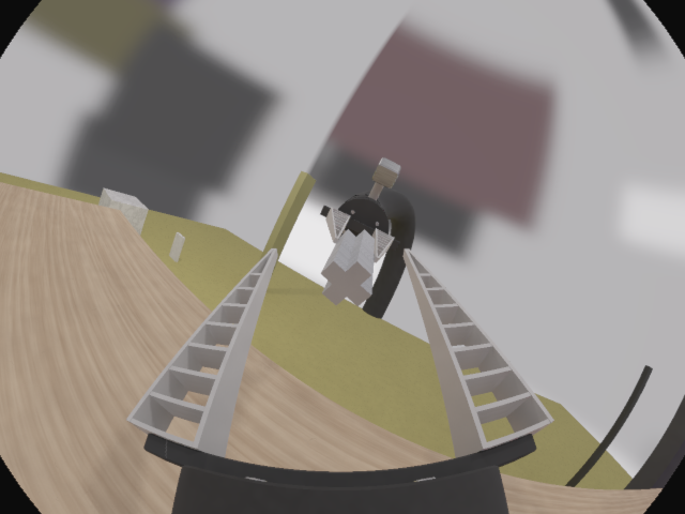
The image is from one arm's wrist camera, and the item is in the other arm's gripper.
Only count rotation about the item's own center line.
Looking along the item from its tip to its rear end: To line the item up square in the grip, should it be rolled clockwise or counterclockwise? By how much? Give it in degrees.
18° counterclockwise
